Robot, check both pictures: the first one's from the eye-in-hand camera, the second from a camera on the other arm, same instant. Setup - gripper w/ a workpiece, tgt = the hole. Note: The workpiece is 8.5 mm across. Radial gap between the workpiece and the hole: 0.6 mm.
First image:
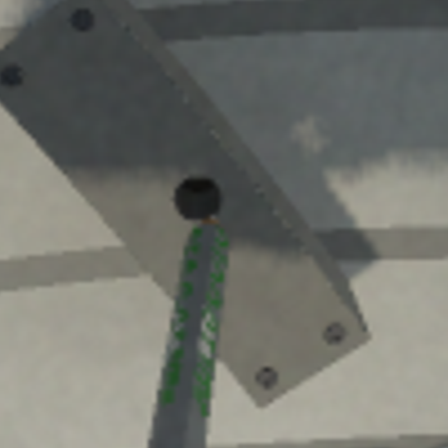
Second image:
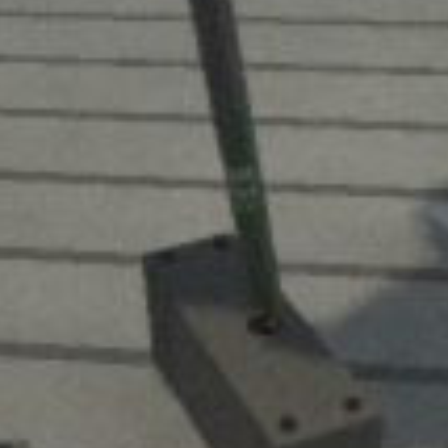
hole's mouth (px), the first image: (198, 199)
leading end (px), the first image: (211, 217)
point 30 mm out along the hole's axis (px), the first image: (197, 241)
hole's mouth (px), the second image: (264, 324)
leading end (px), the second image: (271, 325)
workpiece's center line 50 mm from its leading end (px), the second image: (241, 168)
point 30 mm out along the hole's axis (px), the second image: (262, 222)
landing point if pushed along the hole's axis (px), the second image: (271, 332)
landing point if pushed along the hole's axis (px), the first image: (211, 214)
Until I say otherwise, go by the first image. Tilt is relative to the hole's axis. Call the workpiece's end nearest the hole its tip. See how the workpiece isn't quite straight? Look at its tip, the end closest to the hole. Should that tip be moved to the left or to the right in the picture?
Left
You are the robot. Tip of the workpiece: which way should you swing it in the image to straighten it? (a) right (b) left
b
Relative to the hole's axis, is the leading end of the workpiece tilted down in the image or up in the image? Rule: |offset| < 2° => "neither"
up
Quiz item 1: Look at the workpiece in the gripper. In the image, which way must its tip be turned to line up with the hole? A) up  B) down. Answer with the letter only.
B
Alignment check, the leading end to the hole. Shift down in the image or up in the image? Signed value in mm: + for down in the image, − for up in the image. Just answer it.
-3
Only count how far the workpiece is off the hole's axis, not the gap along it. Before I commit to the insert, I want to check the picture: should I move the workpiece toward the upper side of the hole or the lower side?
Move it toward the upper side in the picture.
